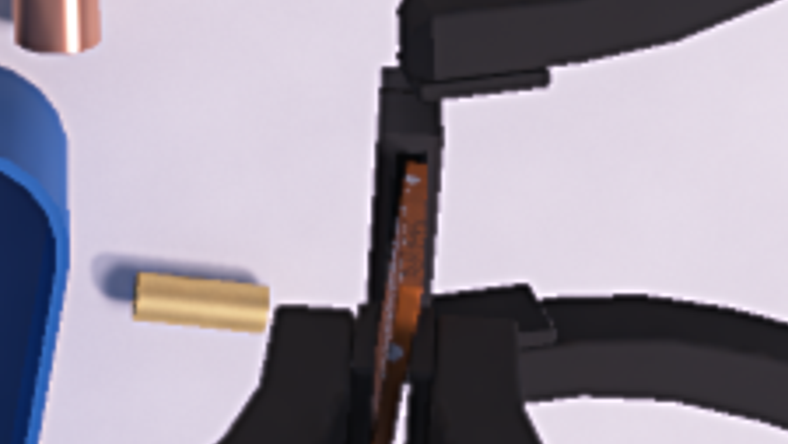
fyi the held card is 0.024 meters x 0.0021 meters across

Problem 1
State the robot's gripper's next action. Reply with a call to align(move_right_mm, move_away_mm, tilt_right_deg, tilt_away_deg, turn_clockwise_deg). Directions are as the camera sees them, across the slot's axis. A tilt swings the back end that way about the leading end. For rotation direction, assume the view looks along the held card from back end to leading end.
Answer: align(0.1, -0.2, 1, -1, -5)
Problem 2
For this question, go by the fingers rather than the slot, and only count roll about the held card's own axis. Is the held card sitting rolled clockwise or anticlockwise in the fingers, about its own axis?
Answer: clockwise
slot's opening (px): (401, 262)
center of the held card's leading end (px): (400, 267)
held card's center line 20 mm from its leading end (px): (394, 347)
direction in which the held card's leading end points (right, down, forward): [0.08, -0.44, 0.89]
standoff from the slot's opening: 0.9 mm
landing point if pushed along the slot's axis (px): (400, 263)
